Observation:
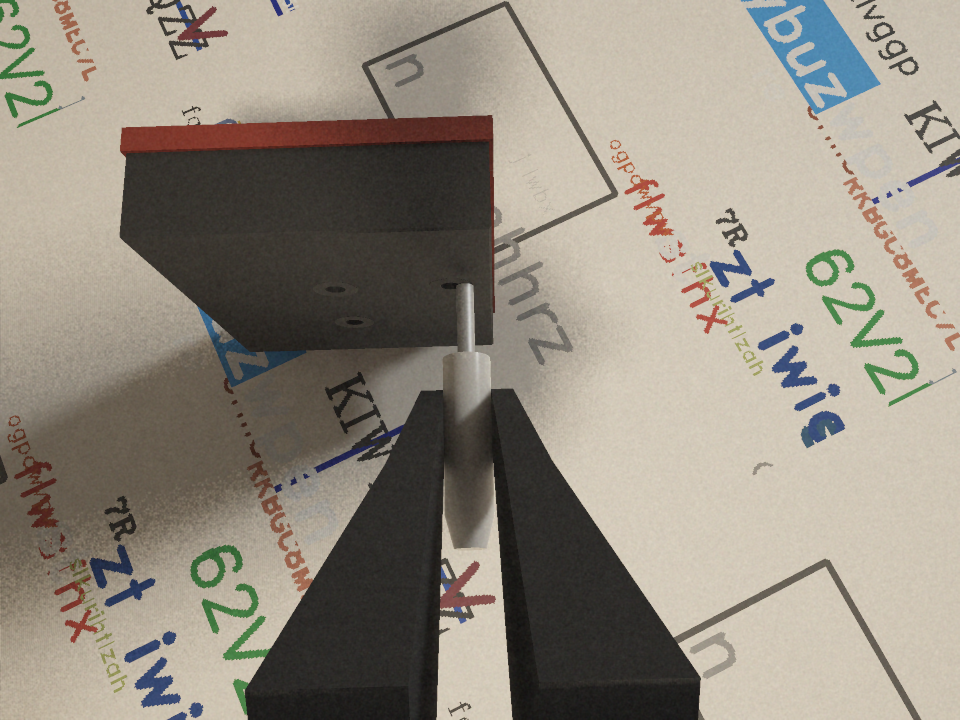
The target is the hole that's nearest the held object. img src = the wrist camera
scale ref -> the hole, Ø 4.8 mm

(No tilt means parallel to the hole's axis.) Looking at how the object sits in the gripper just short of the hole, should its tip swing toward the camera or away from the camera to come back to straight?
Its tip should swing 3.2° toward the camera.
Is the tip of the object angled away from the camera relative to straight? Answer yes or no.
yes
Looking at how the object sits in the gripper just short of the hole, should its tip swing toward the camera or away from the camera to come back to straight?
Its tip should swing 3.2° toward the camera.
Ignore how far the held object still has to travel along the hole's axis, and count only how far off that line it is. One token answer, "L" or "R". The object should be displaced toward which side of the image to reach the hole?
L
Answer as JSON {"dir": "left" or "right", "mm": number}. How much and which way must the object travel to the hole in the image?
{"dir": "left", "mm": 3.3}
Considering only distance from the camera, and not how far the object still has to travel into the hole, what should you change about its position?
Move it farther from the camera
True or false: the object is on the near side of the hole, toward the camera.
True
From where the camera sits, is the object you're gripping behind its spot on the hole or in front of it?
In front
